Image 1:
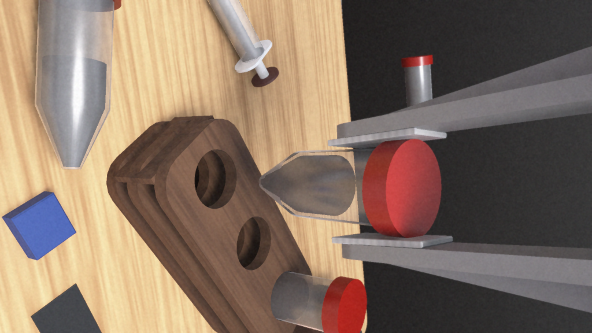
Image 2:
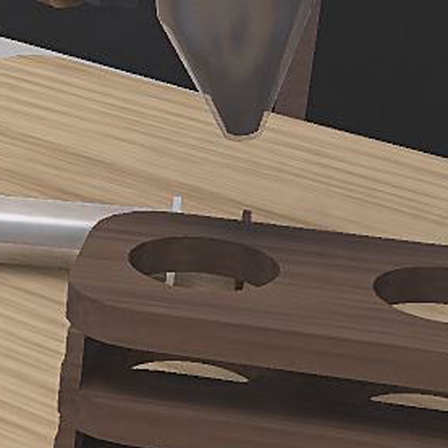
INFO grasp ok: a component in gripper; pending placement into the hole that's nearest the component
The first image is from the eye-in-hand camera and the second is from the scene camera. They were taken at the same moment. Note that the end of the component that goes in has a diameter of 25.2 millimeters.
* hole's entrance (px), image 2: (203, 262)
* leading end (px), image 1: (264, 182)
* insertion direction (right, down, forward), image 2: [-0.03, 0.89, 0.45]
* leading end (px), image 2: (242, 133)
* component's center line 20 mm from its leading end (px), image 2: (236, 20)

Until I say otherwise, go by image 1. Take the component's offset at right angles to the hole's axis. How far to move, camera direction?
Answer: 5.1 mm toward the camera.

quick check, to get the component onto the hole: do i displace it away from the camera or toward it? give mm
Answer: toward the camera, 5.1 mm
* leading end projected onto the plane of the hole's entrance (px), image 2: (226, 258)
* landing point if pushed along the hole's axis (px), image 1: (224, 179)

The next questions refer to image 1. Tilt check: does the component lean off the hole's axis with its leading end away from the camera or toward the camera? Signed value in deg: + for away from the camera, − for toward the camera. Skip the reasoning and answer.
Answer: +12

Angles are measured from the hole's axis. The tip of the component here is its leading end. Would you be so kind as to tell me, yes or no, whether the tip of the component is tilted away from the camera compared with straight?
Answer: Yes
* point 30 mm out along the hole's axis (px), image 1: (271, 182)
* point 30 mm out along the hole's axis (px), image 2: (224, 93)
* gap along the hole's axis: 22.5 mm
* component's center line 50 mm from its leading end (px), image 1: (359, 186)
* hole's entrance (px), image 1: (216, 179)

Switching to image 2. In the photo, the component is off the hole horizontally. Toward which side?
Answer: The right side

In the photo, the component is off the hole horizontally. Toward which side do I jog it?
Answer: The left side
